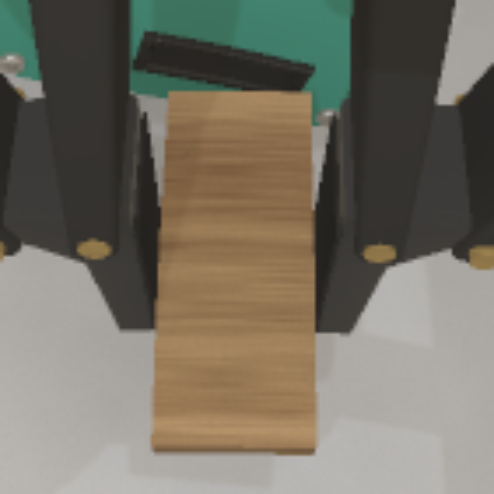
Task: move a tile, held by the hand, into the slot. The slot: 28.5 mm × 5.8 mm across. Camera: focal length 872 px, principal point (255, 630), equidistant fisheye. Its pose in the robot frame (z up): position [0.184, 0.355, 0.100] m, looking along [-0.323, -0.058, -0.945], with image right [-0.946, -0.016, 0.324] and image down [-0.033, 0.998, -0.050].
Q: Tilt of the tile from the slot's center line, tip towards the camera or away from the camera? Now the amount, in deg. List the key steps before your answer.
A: If it were straight, the tile would be seen about 52° from end-on
It's seen about 52° from end-on
Its tail end leans 52 - 52 = 0°
=> 0°

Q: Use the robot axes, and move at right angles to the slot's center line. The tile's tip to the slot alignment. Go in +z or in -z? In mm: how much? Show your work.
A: Move right ≈ -3.4 mm, along [-0.96, 0.00, 0.28]
Move away from the camera ≈ -5.1 mm, along [-0.28, 0.00, -0.96]
z: -3.4 × 0.28 + -5.1 × -0.96 = 3.9 mm
=> +z, 3.9 mm

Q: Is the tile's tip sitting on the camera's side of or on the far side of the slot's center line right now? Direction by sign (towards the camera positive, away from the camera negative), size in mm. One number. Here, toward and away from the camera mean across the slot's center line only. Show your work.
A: Tip at (239, 97), slot at (223, 70)
Gap along the axis ≈ 2.9 mm
Pushed straight in, it lands at (240, 86)
Its miss has a component of 15.7 px away from the camera
Scale that way ≈ 3.07 px/mm
Offset = 15.7 / 3.07 = 5.1 mm
=> -5.1

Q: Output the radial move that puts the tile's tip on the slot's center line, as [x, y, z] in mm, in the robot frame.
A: [4.7, 0.0, 3.9]

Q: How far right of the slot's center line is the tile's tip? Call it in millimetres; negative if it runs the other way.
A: +3.4

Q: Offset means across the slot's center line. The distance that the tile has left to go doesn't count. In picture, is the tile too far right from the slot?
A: Yes

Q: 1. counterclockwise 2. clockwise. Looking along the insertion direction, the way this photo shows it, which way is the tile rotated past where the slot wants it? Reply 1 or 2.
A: 1

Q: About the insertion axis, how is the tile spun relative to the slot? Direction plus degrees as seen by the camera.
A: CCW 17°

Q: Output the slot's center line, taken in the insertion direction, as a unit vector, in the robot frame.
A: [0.00, -1.00, 0.00]

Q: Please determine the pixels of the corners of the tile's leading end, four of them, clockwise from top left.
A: (168, 90), (311, 92), (309, 106), (170, 104)

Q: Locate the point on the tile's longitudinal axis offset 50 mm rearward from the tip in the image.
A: (235, 321)

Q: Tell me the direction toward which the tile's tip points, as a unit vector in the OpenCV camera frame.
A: [0.01, -1.00, 0.05]

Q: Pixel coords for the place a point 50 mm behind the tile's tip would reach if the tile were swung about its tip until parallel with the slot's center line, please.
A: (233, 320)

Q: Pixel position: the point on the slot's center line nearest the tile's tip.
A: (222, 81)

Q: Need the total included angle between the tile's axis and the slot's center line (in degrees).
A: 1°
